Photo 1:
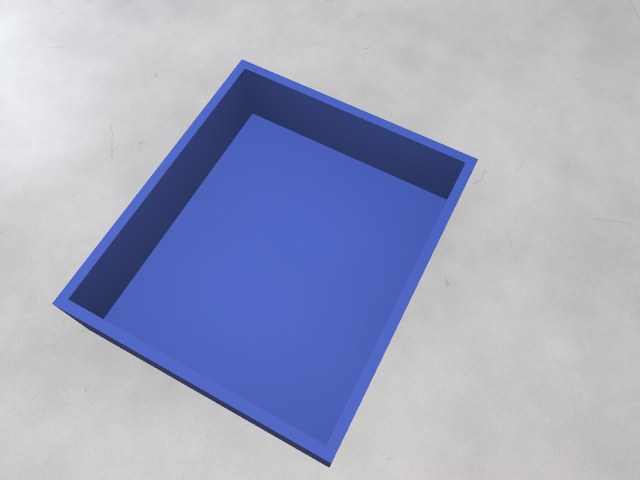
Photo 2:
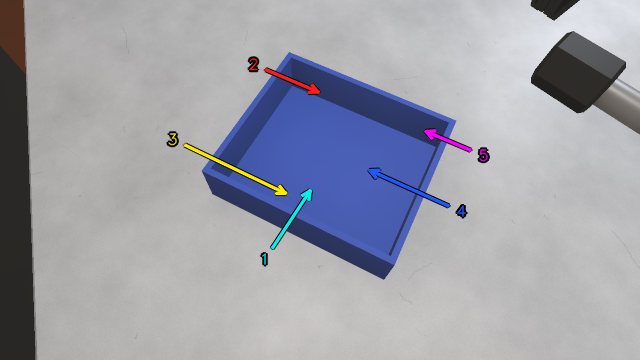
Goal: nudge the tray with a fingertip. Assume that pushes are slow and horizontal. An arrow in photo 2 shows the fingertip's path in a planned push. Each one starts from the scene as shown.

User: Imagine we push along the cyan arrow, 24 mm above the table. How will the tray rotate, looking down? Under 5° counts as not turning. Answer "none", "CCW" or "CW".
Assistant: none

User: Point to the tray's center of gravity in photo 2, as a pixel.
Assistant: [332, 162]

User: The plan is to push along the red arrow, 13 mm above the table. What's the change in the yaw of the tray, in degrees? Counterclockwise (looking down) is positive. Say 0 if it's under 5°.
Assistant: -18
